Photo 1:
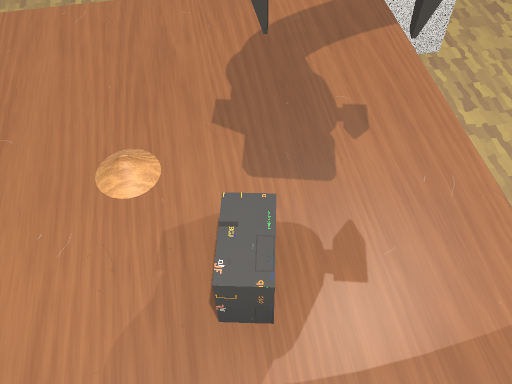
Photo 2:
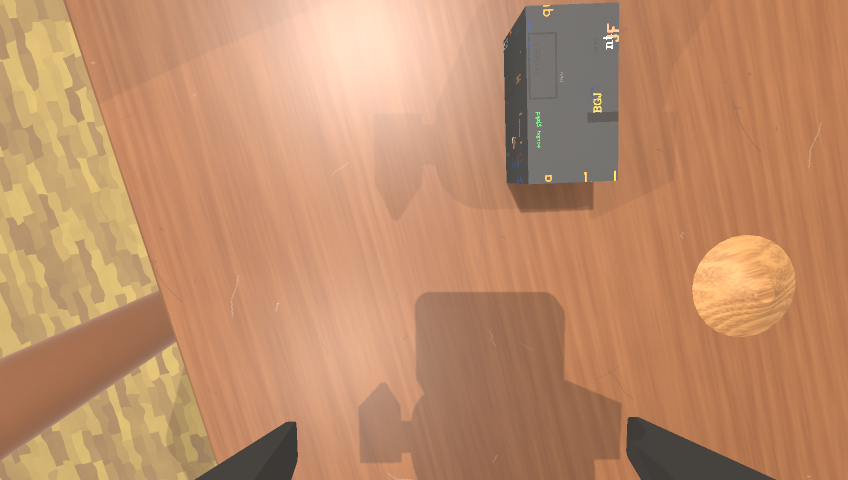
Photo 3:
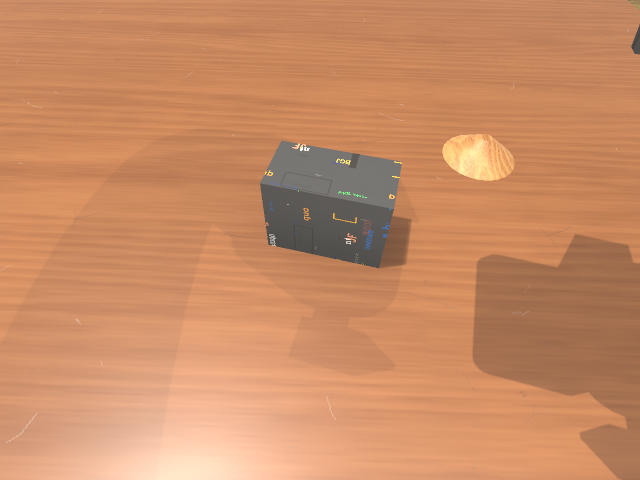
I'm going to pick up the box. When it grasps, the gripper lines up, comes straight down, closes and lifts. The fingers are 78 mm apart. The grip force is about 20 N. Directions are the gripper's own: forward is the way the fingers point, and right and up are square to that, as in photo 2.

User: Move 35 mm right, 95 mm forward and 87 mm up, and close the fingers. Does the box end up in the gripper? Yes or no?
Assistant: Yes

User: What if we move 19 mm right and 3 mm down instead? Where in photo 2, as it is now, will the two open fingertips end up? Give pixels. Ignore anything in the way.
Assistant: [378, 452] and [705, 448]
